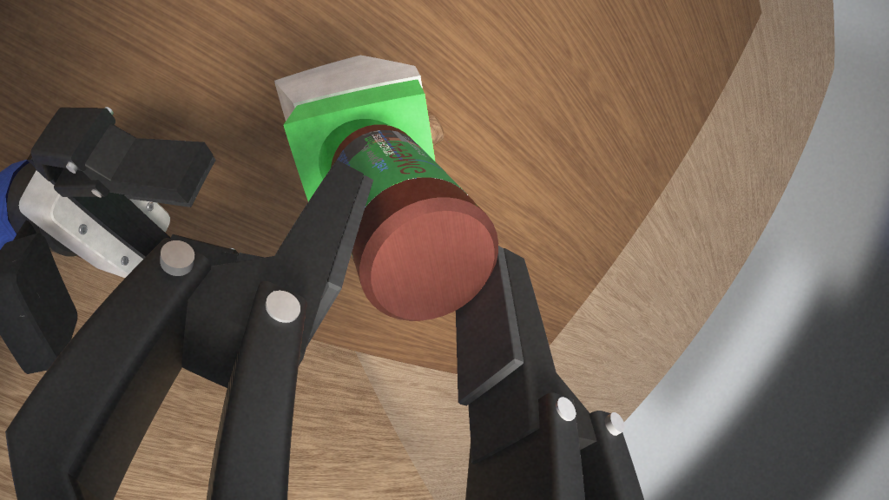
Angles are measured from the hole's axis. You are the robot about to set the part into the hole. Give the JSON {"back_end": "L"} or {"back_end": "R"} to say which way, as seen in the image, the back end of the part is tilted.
{"back_end": "R"}
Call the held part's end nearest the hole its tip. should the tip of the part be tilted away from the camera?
no
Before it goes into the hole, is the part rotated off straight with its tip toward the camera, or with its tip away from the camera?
It's rotated with its tip away from the camera.
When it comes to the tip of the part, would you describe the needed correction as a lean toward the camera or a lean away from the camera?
Toward
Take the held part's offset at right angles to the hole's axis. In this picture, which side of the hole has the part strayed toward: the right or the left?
It has strayed toward the right.
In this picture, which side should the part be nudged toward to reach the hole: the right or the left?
It should be nudged toward the left.
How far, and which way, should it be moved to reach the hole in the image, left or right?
4.4 mm left
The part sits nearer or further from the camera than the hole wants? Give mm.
Nearer, 14.8 mm.
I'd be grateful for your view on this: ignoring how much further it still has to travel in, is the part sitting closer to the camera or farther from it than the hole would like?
closer
